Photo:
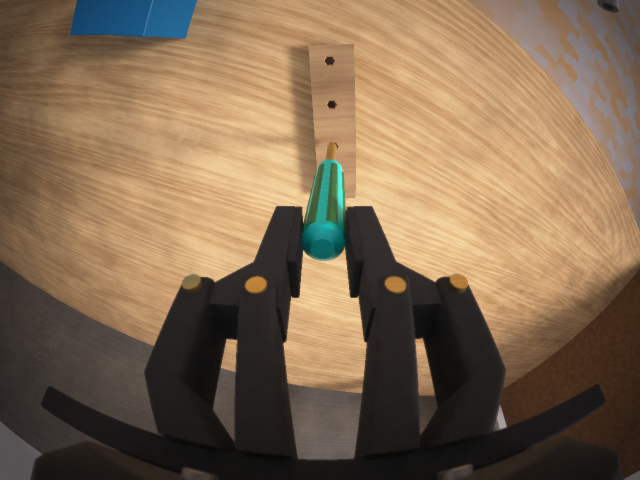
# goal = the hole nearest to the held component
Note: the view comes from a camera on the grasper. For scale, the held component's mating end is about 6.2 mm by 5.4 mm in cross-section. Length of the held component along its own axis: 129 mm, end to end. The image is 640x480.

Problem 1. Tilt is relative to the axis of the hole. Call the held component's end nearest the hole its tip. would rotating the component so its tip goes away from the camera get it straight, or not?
no
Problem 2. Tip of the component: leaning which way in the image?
Right
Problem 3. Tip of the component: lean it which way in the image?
Left
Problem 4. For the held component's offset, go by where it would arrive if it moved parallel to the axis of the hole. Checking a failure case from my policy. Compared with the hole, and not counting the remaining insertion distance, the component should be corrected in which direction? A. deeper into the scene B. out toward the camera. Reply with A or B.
A
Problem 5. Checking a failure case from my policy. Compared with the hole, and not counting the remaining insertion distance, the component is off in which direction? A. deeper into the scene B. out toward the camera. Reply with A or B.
B
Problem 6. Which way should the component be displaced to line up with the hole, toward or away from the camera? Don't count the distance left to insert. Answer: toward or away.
away
